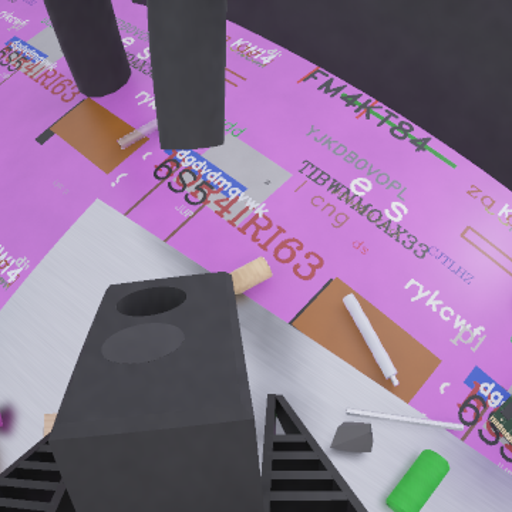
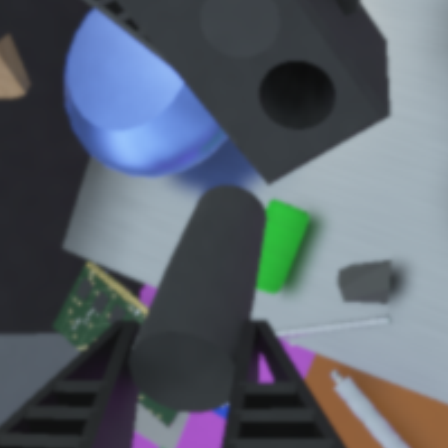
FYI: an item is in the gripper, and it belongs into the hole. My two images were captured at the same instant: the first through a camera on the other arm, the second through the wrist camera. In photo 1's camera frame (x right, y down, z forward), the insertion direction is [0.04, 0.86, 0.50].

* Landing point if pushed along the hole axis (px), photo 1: (207, 291)
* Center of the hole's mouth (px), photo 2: (297, 95)
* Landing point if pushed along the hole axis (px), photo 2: (252, 130)
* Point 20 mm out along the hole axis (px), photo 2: (288, 146)

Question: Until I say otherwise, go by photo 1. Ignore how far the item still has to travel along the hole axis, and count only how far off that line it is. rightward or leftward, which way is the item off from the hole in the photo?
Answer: rightward

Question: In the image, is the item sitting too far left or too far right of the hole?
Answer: Right
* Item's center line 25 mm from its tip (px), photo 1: (186, 14)

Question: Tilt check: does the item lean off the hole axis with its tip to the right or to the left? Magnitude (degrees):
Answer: Left, 1.6°
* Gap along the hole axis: 30.0 mm
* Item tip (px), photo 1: (192, 145)
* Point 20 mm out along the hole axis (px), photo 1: (136, 205)
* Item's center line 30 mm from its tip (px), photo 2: (193, 338)
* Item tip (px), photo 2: (231, 215)
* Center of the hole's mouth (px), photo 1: (151, 300)

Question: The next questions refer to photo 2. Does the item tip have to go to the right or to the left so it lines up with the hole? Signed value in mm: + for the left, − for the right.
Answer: -6.8

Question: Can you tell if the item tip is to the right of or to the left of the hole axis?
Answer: Left
